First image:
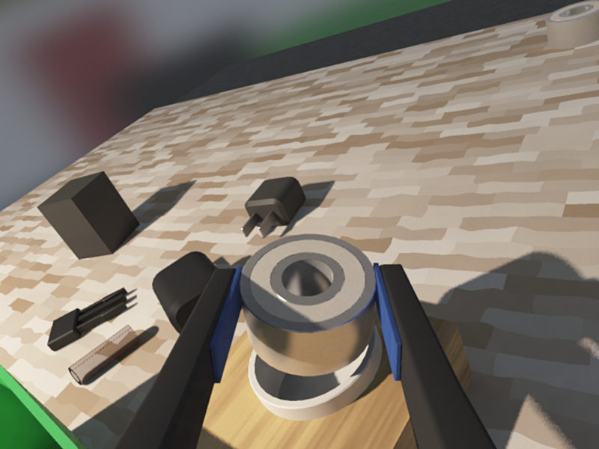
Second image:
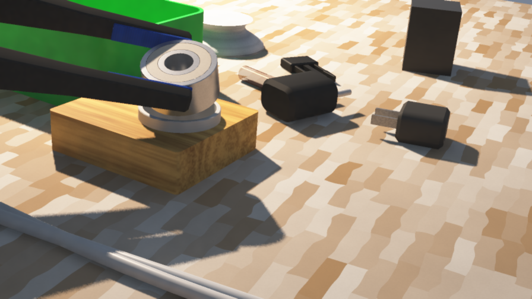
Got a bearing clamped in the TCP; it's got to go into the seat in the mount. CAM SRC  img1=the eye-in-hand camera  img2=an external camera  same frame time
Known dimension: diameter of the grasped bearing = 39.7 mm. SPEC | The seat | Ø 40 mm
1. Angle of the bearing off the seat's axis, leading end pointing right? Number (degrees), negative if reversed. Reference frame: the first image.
-15
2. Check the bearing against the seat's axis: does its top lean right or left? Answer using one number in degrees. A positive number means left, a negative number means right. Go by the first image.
-15
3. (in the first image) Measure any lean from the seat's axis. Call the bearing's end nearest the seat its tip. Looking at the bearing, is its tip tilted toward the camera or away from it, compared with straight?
away
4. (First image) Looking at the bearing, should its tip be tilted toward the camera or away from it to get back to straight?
toward
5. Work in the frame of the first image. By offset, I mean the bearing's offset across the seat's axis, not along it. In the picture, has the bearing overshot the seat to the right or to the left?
It has overshot to the right.
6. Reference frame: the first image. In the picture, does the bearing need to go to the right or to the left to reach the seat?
It needs to go to the left.
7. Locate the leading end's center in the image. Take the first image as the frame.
(309, 320)
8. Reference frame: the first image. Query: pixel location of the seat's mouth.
(310, 347)
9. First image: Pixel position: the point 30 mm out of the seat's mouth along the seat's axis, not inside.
(273, 279)
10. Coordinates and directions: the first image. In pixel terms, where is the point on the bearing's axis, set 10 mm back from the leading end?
(308, 299)
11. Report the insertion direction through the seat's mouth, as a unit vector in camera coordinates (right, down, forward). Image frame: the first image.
[0.38, 0.79, 0.48]
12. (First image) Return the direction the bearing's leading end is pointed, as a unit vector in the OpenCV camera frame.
[0.05, 0.78, 0.63]
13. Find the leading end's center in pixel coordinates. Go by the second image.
(182, 91)
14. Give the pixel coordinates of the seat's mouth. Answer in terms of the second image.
(179, 106)
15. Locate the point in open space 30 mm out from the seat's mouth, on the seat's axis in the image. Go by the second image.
(181, 52)
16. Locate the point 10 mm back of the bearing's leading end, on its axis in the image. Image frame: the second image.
(180, 76)
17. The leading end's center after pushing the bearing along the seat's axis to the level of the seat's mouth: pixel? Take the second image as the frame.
(181, 109)
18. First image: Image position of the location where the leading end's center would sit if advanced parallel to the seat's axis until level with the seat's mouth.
(320, 341)
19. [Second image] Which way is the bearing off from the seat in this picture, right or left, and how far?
Right, 1.1 mm
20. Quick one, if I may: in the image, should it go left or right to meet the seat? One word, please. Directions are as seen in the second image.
left
